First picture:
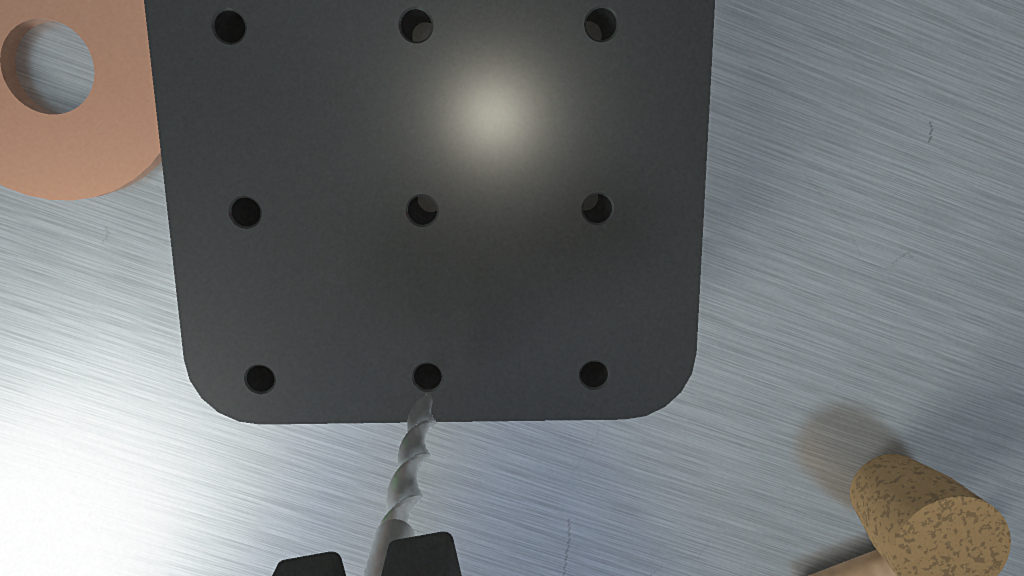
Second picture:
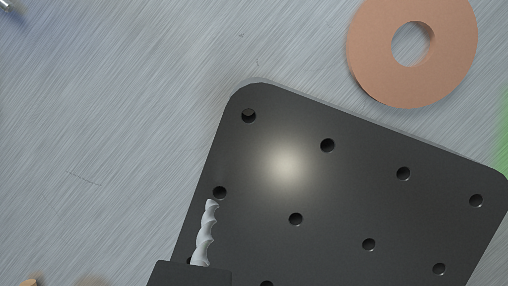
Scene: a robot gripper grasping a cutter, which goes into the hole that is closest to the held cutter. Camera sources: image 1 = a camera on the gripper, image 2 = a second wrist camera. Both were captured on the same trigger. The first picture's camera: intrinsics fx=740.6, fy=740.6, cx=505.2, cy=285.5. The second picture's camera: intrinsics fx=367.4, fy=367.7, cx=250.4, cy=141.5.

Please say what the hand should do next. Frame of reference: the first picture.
Shift the cutter 1 mm left and 1 mm toward the camera. Then push it straight in.
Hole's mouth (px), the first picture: (427, 377)
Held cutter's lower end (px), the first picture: (425, 406)
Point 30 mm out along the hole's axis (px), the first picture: (406, 461)
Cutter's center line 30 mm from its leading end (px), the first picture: (401, 509)
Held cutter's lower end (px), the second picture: (213, 203)
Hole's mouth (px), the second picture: (219, 193)
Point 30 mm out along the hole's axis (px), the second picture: (211, 236)
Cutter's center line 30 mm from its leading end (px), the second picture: (201, 255)
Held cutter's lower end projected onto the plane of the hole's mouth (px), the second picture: (215, 192)
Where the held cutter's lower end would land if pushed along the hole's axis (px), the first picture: (430, 385)
